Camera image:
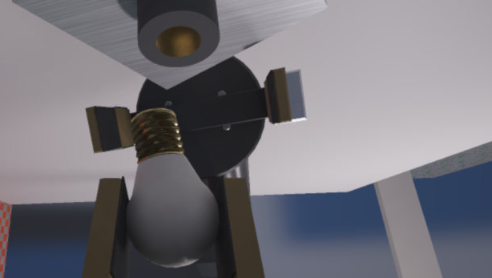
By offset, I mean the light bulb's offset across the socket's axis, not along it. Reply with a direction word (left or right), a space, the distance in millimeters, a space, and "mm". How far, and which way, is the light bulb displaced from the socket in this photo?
left 9.2 mm
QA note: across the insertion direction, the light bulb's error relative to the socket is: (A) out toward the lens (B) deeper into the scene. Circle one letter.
A
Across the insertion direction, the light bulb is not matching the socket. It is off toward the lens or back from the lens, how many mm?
Toward the lens, 3.0 mm.
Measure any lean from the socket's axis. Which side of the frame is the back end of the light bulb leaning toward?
Right
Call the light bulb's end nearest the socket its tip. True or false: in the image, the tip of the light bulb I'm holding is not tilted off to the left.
False
